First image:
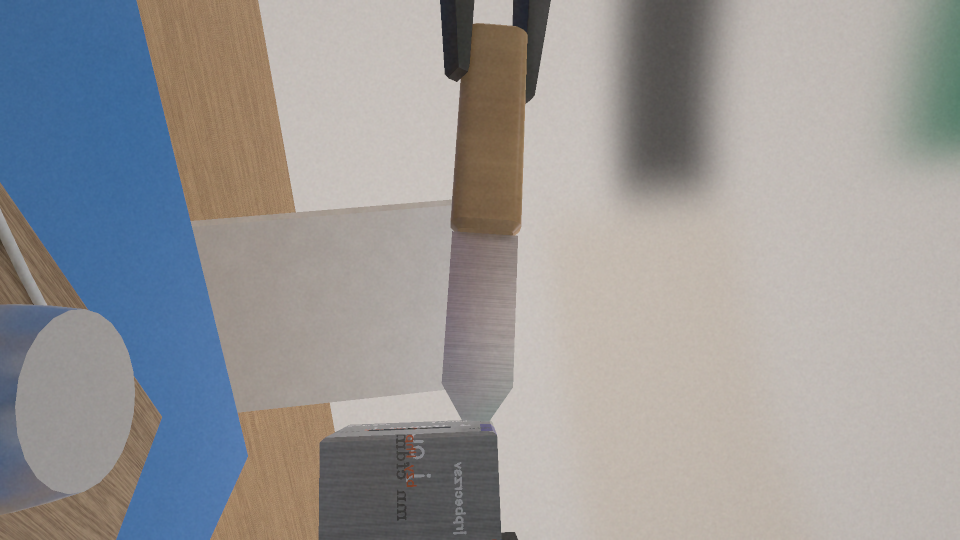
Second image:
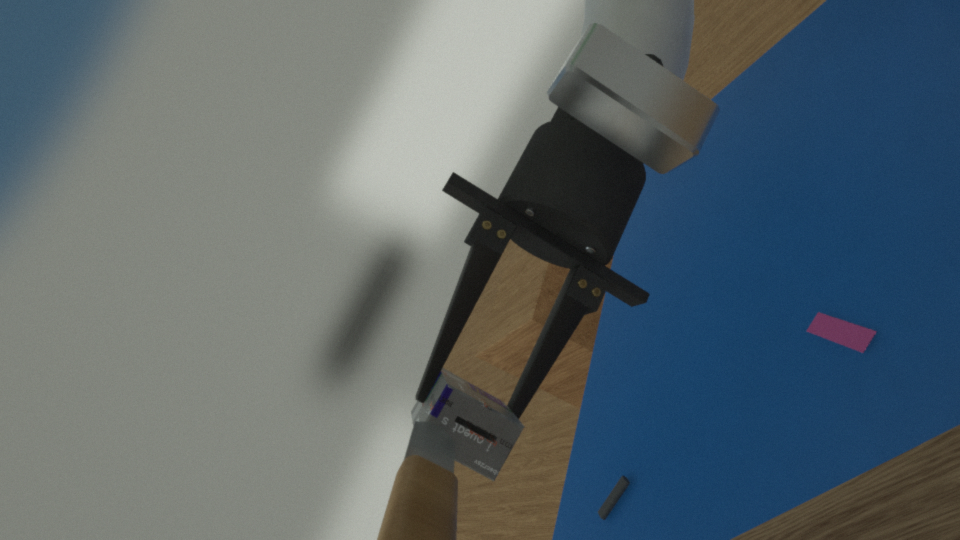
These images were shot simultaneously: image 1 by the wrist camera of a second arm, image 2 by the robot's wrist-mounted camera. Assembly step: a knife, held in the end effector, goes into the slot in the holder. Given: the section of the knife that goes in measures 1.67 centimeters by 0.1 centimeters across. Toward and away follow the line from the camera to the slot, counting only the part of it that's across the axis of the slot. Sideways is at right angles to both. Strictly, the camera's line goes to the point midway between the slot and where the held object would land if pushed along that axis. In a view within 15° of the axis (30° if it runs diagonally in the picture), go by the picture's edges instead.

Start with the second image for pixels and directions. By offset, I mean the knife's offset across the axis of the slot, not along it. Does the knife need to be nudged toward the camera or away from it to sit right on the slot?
Away from it
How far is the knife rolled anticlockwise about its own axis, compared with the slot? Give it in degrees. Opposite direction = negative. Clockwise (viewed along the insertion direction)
3
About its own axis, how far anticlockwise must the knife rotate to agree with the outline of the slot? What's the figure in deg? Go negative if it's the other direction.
-3
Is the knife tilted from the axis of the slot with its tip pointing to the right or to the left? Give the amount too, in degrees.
Right, 8°
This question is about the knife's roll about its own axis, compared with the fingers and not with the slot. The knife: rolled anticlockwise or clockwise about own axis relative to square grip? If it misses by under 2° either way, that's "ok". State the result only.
Clockwise
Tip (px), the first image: (475, 420)
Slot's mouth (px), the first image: (409, 428)
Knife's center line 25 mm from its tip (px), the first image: (481, 313)
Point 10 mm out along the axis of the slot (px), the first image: (408, 382)
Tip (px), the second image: (435, 425)
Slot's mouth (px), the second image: (475, 429)
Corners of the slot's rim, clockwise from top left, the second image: (457, 415), (497, 437), (494, 443), (454, 421)
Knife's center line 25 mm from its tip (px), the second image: (431, 451)
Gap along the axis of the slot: 0.5 mm
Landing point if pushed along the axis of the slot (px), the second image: (435, 425)
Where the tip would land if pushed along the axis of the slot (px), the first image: (475, 423)
